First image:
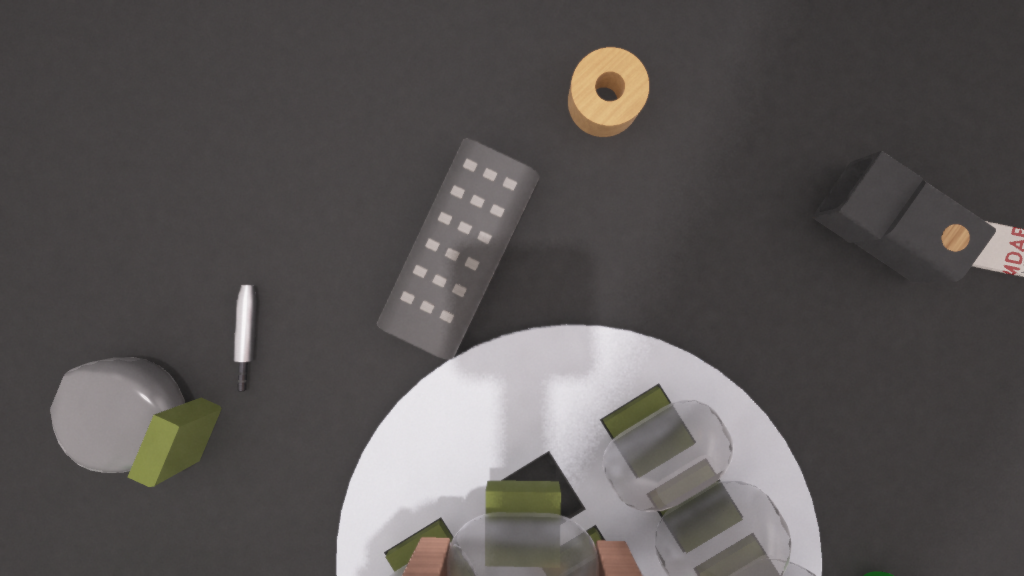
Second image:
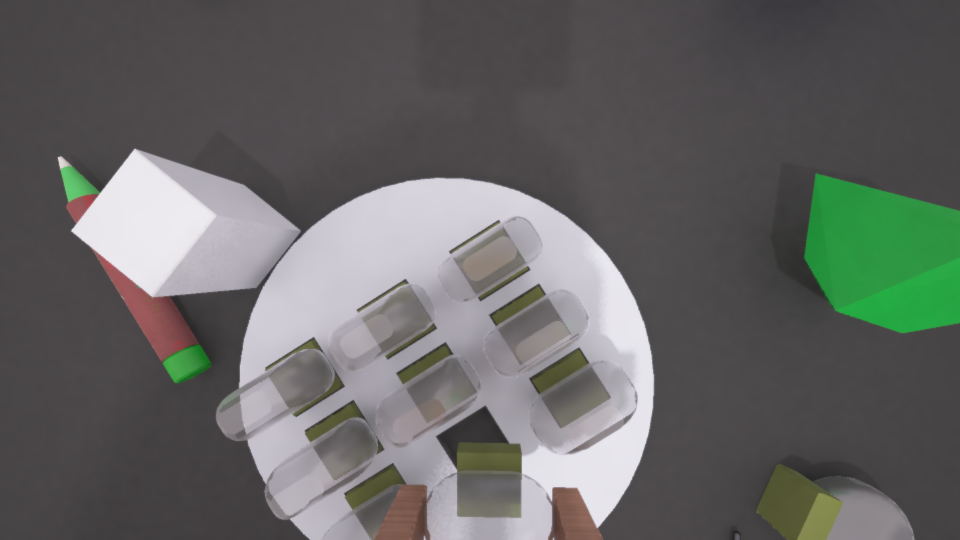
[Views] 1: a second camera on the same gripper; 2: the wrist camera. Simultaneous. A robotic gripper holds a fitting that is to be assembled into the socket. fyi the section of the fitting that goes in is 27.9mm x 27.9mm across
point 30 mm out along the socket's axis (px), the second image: (474, 476)
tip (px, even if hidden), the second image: (489, 471)

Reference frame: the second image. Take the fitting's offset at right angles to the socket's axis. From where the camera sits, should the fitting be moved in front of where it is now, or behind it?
in front

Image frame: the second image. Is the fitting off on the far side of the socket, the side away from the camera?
Yes
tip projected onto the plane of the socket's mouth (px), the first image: (523, 491)
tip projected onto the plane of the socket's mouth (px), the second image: (489, 451)

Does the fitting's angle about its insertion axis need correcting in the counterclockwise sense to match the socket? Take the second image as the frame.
Yes.

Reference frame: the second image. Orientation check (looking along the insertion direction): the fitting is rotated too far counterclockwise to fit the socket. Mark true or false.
False
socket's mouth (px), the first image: (538, 497)
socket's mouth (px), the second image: (476, 445)

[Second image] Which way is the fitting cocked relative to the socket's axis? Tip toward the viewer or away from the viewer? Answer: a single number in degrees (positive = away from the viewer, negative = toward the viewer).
-0.2
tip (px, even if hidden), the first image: (522, 514)
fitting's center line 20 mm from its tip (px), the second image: (489, 497)
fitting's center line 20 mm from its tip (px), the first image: (522, 542)
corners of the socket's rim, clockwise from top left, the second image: (438, 436), (485, 407), (514, 454), (467, 483)
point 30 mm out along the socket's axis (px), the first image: (540, 535)

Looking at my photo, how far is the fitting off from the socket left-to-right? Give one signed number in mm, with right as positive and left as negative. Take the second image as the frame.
+6.6 mm

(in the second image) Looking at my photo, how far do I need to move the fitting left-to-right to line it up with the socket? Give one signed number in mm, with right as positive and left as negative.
-6.6 mm

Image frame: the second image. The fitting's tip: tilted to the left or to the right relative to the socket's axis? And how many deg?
right, 0.2 deg

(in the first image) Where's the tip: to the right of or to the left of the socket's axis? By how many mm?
left, 6.5 mm

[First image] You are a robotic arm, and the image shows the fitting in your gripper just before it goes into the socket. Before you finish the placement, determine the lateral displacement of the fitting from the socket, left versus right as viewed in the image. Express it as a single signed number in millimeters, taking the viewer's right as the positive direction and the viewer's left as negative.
-6.5 mm
